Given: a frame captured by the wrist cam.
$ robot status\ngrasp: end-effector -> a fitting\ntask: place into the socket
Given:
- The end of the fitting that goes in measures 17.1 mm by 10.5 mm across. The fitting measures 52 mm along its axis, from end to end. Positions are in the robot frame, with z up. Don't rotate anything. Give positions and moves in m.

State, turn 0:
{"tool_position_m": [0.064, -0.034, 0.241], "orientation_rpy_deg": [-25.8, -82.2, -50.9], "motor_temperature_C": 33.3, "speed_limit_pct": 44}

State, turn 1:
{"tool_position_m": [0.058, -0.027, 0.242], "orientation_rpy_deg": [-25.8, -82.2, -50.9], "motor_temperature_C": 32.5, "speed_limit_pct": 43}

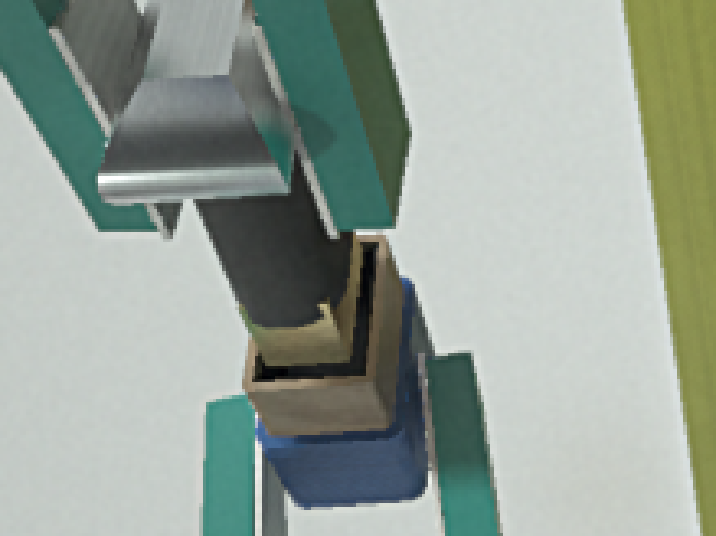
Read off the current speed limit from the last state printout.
43%
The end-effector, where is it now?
[0.058, -0.027, 0.242]
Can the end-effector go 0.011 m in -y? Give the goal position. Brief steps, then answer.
Now at [0.058, -0.027, 0.242]
Move by [0.000, -0.011, 0.000]
x: 0.058 + 0.000 = 0.058
y: -0.027 - 0.011 = -0.038
z: 0.242 + 0.000 = 0.242
=> [0.058, -0.038, 0.242]
